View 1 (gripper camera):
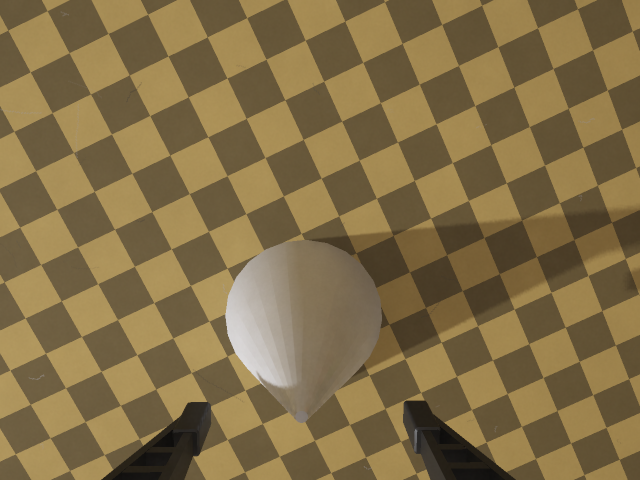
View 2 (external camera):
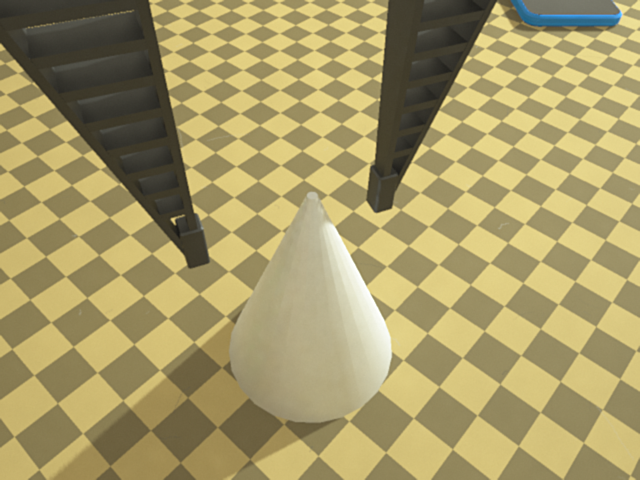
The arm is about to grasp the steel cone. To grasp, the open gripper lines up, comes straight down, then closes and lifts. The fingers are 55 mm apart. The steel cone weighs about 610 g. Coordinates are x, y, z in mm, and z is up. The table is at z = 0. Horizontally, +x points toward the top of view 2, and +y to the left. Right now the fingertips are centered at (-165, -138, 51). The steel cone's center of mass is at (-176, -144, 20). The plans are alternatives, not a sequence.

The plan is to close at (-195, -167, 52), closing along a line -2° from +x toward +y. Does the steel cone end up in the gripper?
No.

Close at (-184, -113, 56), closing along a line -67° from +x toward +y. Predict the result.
A finger hits the steel cone on the way in.

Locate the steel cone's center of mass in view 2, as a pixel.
(310, 313)

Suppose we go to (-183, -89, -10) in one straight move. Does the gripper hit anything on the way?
Yes

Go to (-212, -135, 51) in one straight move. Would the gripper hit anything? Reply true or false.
false

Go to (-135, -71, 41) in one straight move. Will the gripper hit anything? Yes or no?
No
